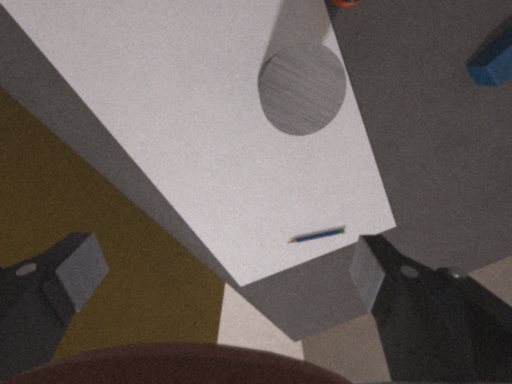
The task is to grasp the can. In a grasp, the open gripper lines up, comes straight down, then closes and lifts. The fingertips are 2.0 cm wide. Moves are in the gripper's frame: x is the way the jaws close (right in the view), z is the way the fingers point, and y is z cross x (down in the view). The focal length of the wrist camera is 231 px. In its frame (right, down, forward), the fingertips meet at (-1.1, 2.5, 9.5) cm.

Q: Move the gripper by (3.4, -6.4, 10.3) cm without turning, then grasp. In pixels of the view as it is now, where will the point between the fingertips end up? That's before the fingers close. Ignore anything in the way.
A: (290, 73)

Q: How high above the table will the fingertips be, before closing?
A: 11.2 cm

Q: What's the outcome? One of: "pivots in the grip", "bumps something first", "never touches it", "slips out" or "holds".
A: holds

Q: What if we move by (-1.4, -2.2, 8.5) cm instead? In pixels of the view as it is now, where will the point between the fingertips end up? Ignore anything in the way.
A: (218, 141)

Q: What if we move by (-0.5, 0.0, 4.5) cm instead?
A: (228, 198)
